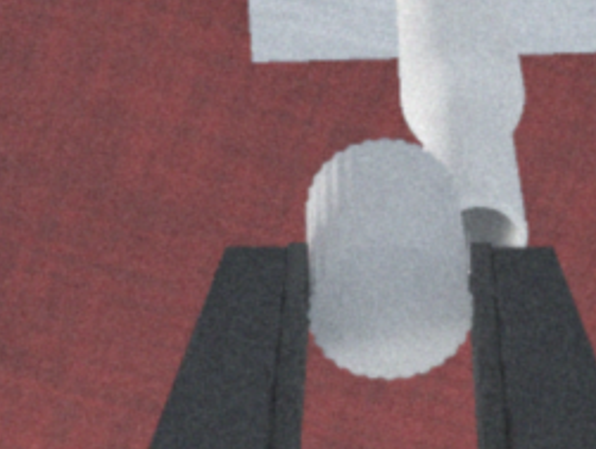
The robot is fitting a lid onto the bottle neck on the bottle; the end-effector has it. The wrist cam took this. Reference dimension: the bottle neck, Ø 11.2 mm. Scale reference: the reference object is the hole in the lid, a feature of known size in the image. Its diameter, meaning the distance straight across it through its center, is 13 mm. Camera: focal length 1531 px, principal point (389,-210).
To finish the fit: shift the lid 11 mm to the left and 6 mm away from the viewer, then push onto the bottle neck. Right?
No. That move goes the wrong way. Move the lid 11 mm to the right and 6 mm away from the viewer. Then guide it straight on.
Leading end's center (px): (383,202)
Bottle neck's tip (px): (478,239)
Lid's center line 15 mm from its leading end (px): (389,291)
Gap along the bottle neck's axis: 0 mm
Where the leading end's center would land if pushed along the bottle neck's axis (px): (383,200)
